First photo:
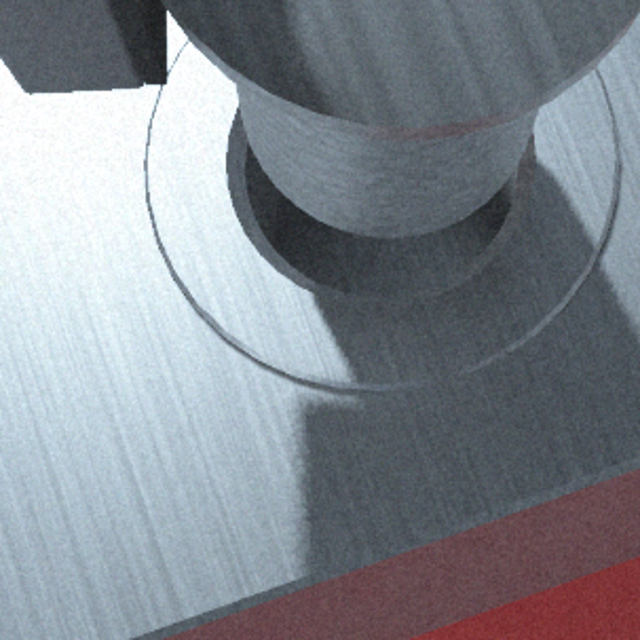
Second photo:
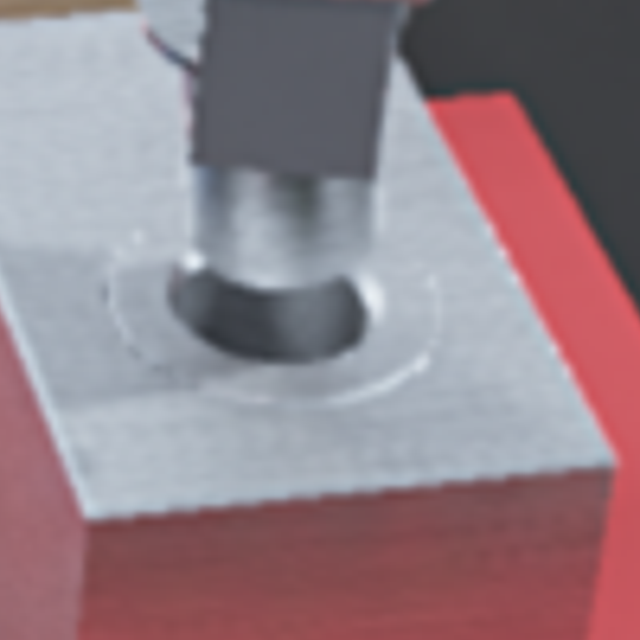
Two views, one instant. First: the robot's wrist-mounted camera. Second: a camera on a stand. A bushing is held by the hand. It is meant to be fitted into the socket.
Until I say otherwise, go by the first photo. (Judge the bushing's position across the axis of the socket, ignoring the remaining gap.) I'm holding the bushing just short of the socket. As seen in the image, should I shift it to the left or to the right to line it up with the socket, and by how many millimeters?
To the left, 1.1 mm
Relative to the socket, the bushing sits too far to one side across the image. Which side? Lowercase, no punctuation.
right
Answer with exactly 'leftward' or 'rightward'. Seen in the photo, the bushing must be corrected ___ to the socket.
leftward
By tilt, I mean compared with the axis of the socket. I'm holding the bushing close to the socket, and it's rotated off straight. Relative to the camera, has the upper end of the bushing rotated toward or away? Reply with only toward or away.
toward
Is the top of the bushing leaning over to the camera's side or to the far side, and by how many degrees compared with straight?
To the camera's side, 7 degrees.
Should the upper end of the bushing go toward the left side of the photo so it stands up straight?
Yes
